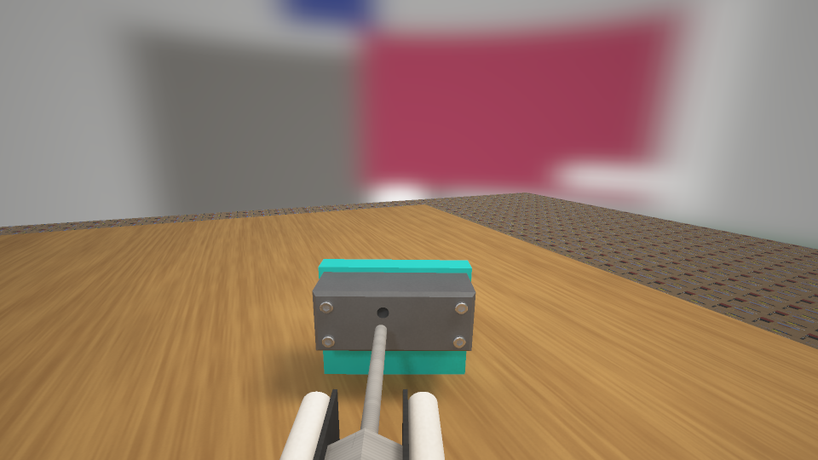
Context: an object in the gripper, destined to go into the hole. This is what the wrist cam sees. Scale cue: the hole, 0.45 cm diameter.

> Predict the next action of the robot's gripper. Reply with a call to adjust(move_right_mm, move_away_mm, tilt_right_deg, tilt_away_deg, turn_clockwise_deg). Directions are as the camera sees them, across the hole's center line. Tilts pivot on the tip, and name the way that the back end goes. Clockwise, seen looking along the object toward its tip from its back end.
adjust(0.0, -0.1, 0, 0, 0)
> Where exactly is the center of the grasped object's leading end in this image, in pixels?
(380,330)
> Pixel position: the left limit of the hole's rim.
(376,312)
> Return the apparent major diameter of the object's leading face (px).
12 px
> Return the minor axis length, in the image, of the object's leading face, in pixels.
11 px
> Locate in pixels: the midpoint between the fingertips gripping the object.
(370,424)
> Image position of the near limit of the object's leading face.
(381,324)
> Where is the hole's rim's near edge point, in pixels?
(383,307)
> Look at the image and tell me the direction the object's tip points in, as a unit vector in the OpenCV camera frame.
[-0.02, -0.25, 0.97]
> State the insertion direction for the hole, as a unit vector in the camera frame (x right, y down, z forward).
[-0.02, -0.26, 0.97]
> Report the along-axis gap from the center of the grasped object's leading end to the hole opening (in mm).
11.8 mm
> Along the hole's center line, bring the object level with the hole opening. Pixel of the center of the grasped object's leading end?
(382,313)
